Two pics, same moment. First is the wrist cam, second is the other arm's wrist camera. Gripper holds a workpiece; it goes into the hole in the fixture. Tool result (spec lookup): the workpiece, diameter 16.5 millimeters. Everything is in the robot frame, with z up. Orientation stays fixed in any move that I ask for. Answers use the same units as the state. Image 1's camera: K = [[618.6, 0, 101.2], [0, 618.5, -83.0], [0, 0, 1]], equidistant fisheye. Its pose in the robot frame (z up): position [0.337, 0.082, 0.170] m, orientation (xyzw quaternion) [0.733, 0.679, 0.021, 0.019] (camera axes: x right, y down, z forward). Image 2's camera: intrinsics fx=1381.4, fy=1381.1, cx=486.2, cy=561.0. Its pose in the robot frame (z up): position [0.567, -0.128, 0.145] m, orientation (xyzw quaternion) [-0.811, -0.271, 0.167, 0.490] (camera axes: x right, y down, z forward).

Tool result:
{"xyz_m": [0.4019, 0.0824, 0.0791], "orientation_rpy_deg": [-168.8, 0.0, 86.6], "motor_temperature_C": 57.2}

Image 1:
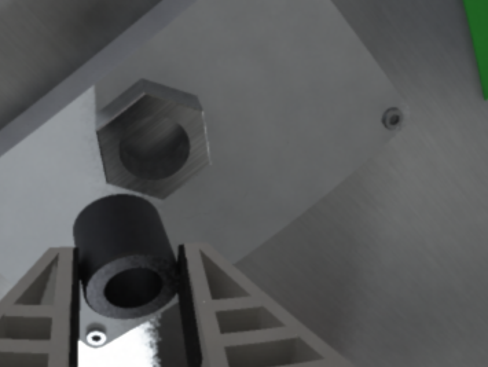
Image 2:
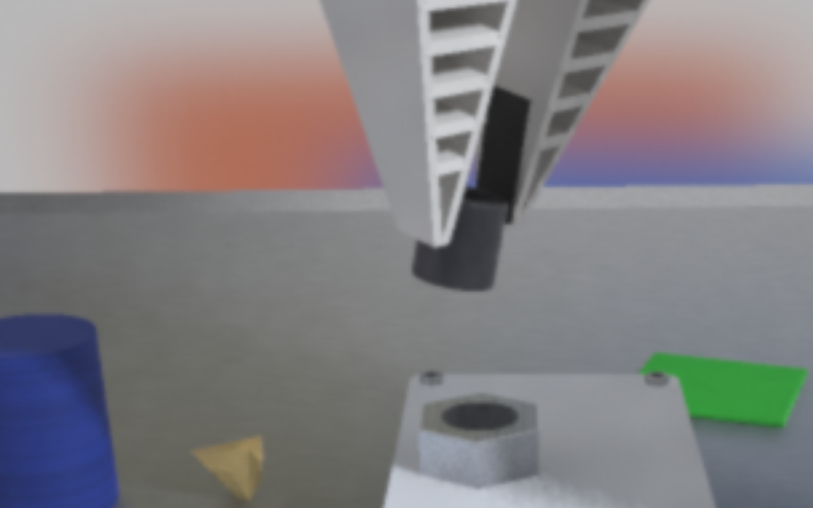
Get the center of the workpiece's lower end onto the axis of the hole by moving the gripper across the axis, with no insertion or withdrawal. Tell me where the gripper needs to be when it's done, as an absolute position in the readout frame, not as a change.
[0.4009, 0.0921, 0.0791]

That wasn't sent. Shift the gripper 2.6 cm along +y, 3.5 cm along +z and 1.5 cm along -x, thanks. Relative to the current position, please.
[-0.0150, 0.0260, 0.0350]
